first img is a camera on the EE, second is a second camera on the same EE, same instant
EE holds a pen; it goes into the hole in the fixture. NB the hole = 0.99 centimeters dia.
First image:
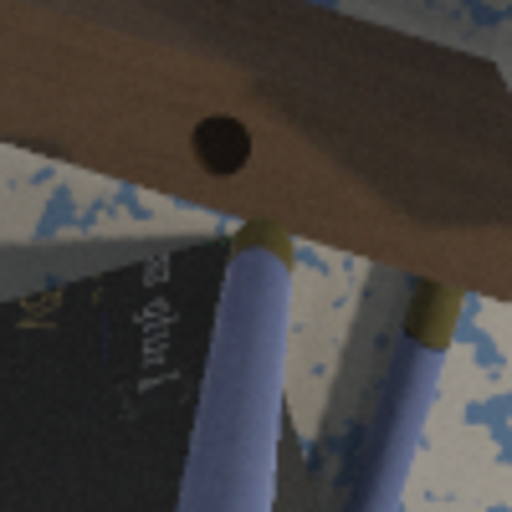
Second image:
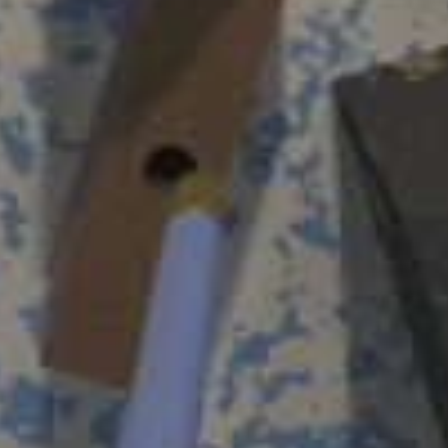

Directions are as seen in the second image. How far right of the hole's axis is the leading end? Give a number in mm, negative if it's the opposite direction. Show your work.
Leading end at (200, 195), hole at (170, 172)
Gap along the axis ≈ 20.8 mm
Pushed straight in, it lands at (191, 142)
Its miss has a component of 24.9 px right
Scale that way ≈ 5.57 px/mm
Offset = 24.9 / 5.57 = 4.5 mm
So: 4.5

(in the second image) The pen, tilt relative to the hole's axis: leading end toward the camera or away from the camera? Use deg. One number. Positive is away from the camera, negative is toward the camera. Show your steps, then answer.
Leading end at (200, 195)
30 mm back along its center line: (179, 321)
If it were straight, that would be at (217, 297)
The difference has a component of 21.8 px away from the camera
At about 7.36 px/mm, that's 21.8 / 7.36 = 3.0 mm
Its back end leans asin(3.0 / 30) = 6° that way, so its leading end points toward the camera
So: -6

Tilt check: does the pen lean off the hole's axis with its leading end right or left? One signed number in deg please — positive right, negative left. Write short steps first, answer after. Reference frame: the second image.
Leading end at (200, 195)
30 mm back along its center line: (179, 321)
If it were straight, that would be at (217, 297)
The difference has a component of 40.1 px left
At about 7.4 px/mm, that's 40.1 / 7.4 = 5.4 mm
Its back end leans asin(5.4 / 30) = 10° that way, so its leading end points right
So: 10

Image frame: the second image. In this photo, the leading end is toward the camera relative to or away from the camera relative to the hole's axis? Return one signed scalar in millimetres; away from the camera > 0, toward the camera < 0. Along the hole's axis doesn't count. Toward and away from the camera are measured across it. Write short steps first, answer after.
The second image: leading end at (200, 195), hole at (170, 172)
The first image: leading end at (263, 248), hole at (220, 145)
Let g be the gap along the axis, d the offset away from the second image's camera, and s the offset to the right in the second image
s ≈ 4.5 mm
In the second image it looks 3.9 mm out along the axis: 0.4 g + 0.91 d - 0.02 s = 3.9
In the first image it looks 5.2 mm across the axis (right is positive): -1.0 d + 0.08 s = 5.2
Solving: g = 21.0 mm, d = -4.8 mm
So: -4.8
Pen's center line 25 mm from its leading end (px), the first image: (250, 333)
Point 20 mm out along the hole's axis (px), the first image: (224, 218)
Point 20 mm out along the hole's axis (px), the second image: (176, 226)
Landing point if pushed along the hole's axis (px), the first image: (254, 169)
